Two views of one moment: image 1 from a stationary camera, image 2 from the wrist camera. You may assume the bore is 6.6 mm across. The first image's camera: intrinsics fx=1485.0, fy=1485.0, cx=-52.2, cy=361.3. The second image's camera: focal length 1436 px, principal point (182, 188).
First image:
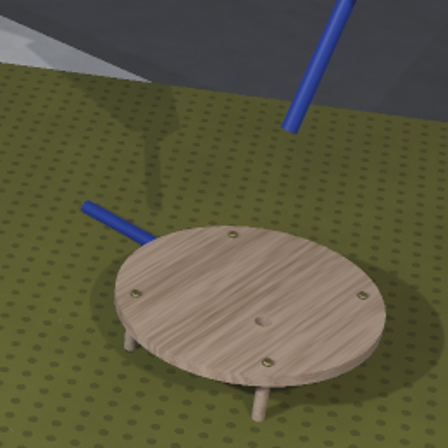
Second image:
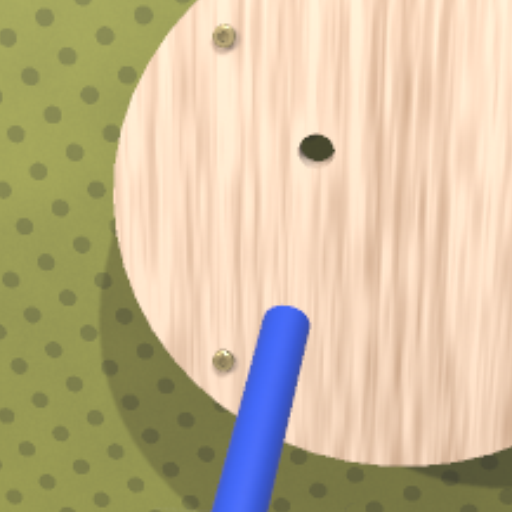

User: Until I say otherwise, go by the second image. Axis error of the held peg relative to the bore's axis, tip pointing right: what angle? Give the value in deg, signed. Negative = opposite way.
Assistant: 1.5

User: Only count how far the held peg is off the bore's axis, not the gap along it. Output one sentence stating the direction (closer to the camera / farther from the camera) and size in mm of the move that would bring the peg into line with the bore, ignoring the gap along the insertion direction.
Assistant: Move it 2.1 mm farther from the camera.

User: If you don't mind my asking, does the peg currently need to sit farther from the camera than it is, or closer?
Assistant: farther

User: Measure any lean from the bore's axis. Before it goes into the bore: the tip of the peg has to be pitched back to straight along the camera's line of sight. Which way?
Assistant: Away from the lens

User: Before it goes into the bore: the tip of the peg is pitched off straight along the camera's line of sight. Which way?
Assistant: Toward the lens
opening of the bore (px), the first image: (263, 321)
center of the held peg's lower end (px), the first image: (289, 129)
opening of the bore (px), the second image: (316, 151)
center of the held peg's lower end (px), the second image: (286, 323)
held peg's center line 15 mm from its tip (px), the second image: (265, 408)
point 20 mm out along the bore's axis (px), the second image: (308, 185)
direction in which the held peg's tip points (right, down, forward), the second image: [0.23, -0.61, 0.76]
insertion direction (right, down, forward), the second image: [0.15, -0.31, 0.94]
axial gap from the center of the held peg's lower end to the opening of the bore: 82.2 mm
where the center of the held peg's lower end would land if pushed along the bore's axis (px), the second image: (324, 141)
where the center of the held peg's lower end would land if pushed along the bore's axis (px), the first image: (257, 322)
